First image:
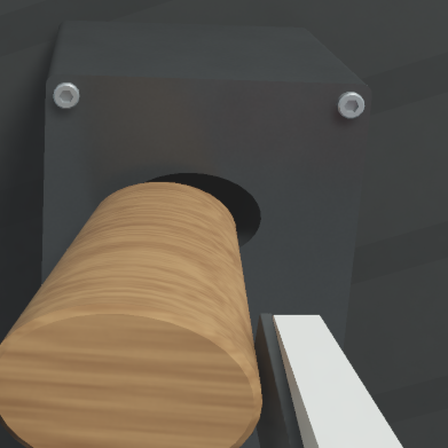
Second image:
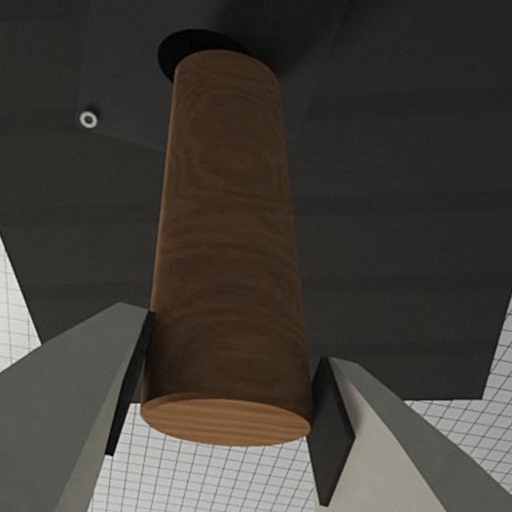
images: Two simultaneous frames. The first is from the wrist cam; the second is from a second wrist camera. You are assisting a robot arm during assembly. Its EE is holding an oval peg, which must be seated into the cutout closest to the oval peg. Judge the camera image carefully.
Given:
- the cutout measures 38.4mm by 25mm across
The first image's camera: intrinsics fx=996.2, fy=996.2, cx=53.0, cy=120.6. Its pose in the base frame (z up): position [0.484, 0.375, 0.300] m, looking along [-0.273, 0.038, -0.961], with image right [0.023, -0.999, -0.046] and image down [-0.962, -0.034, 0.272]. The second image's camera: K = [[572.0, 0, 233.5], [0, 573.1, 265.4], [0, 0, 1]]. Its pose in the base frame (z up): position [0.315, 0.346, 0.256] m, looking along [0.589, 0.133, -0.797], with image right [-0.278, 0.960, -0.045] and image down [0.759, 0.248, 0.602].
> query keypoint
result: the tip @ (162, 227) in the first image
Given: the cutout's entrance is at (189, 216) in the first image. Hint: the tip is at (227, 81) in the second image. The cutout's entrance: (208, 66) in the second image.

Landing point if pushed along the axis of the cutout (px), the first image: (160, 214)
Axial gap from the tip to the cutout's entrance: 9.2 mm

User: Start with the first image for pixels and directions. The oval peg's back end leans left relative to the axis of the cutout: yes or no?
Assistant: Yes

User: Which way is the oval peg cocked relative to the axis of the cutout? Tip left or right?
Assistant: Right
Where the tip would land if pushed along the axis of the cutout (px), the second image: (229, 73)
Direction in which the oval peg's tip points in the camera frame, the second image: [-0.01, -0.76, 0.64]
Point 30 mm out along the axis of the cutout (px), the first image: (200, 261)

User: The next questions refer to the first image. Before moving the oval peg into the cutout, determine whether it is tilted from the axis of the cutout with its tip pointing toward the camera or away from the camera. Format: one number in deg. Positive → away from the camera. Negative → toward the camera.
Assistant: 12.7

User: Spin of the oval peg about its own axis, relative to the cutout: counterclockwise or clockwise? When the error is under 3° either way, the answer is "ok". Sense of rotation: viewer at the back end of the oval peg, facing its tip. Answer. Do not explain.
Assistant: ok
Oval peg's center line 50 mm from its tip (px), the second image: (228, 174)
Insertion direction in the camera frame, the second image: [0.05, -0.60, 0.80]
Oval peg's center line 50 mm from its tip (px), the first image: (152, 268)

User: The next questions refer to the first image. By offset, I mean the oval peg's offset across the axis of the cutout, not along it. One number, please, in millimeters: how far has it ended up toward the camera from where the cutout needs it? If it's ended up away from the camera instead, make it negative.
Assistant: +2.0 mm

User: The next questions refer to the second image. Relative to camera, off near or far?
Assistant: Far

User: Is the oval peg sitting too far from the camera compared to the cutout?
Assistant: Yes
